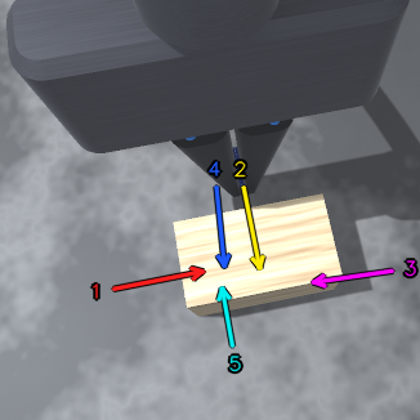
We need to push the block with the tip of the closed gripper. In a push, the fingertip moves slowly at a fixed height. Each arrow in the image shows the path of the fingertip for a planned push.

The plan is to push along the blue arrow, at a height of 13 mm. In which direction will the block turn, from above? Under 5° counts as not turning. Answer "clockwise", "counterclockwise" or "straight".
counterclockwise
